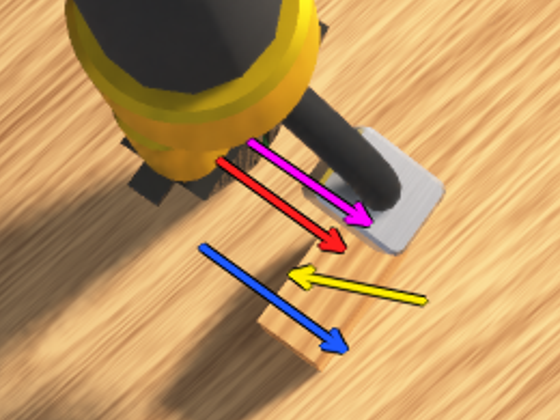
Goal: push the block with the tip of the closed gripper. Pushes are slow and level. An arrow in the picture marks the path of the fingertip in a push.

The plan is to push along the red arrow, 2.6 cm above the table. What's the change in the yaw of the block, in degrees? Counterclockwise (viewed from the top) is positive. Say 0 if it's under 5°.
-16
